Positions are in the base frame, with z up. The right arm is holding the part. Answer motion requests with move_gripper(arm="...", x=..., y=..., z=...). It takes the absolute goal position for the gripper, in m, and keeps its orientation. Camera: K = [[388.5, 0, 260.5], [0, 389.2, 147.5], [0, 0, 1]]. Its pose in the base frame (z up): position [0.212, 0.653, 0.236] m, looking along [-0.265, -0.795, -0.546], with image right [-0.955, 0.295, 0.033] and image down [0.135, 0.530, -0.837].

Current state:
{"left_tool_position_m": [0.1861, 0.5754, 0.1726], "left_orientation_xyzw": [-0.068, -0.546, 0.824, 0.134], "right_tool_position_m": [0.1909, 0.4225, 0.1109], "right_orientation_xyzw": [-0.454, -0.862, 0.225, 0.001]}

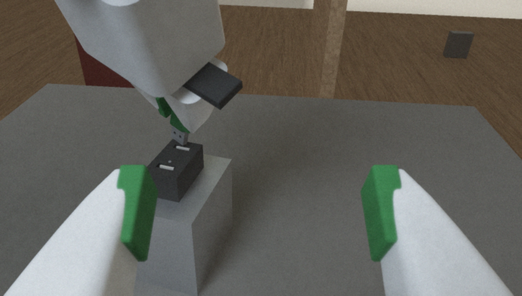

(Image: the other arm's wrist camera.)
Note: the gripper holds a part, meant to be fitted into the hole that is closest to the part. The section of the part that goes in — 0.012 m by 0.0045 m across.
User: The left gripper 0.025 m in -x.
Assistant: move_gripper(arm="left", x=0.1611, y=0.5754, z=0.1726)
